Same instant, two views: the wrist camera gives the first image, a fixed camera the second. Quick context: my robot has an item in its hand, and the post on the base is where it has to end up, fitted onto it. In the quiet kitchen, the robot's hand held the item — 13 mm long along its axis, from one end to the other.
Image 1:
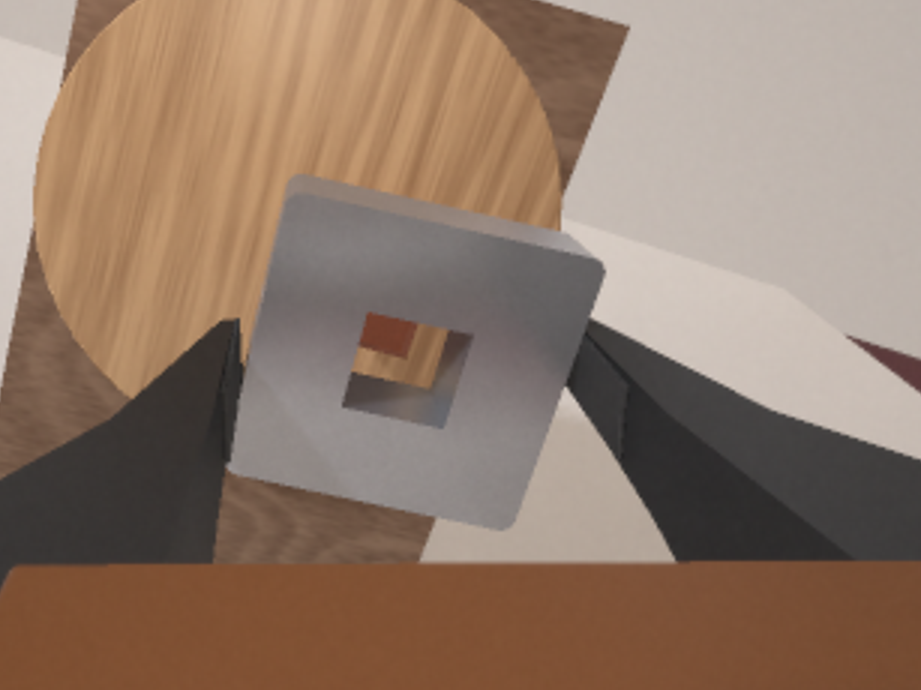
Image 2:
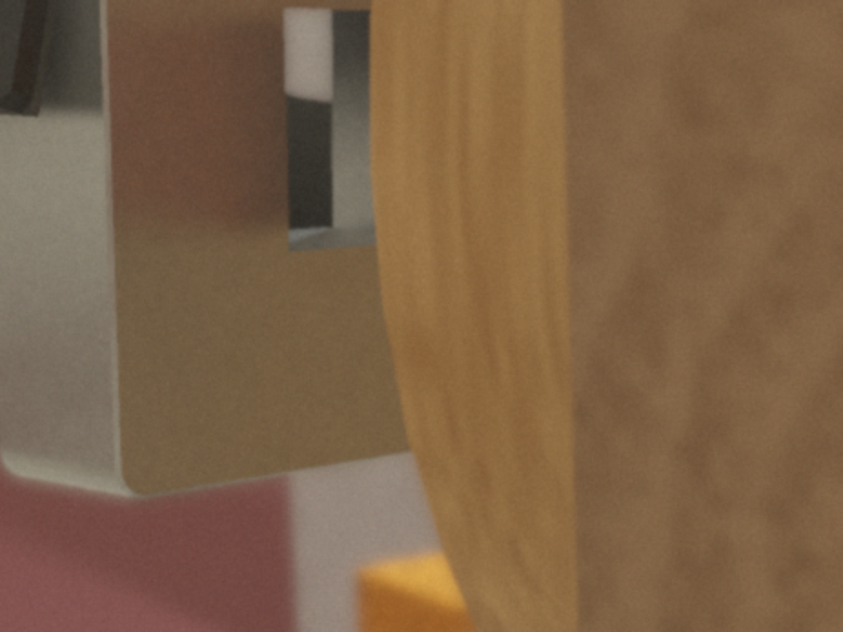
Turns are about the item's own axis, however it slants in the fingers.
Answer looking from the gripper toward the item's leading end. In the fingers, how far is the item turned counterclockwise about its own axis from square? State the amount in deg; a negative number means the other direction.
-15
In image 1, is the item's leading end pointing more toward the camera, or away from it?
Away
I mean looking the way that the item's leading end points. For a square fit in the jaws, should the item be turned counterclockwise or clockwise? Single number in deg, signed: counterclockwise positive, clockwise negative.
15
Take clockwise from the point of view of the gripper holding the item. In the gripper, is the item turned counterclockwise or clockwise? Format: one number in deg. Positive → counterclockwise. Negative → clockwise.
-15
